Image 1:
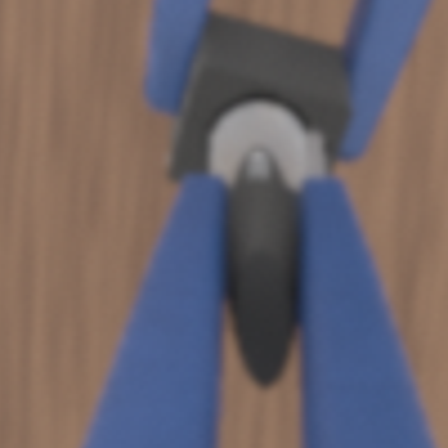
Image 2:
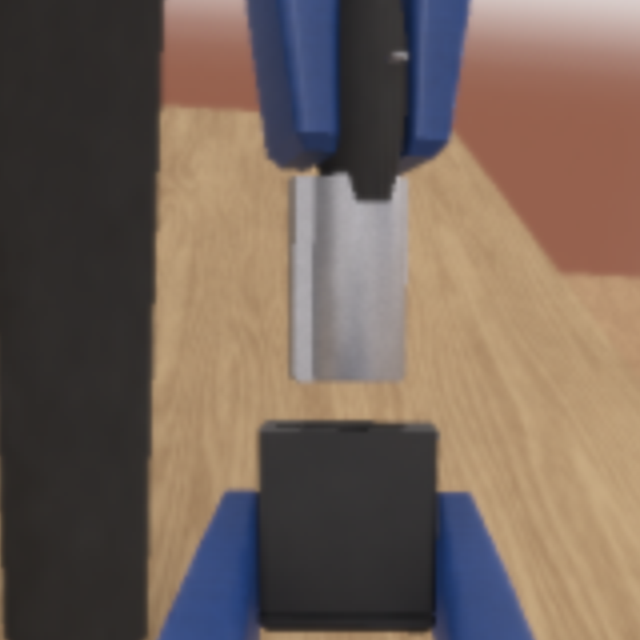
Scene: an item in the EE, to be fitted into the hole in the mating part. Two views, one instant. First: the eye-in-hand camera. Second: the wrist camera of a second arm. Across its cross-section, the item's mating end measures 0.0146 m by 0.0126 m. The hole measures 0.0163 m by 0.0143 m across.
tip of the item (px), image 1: [258, 145]
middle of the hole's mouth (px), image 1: [259, 144]
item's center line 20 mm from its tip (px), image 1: [260, 210]
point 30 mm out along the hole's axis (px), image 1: [261, 242]
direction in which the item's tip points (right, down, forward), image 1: [0.01, -0.44, 0.90]
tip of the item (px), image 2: [354, 380]
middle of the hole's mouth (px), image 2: [348, 426]
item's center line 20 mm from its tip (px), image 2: [356, 214]
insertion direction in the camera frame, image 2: [-0.01, 0.98, 0.17]
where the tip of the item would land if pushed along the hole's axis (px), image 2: [354, 427]
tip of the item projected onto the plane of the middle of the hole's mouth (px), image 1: [258, 128]

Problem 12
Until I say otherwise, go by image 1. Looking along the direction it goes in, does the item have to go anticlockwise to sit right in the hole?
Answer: No

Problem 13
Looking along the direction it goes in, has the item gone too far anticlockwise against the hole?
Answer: Yes

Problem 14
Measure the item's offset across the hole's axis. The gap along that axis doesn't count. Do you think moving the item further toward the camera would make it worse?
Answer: Yes

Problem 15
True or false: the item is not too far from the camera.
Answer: True

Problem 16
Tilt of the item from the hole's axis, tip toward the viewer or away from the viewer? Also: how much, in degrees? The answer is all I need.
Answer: 0°
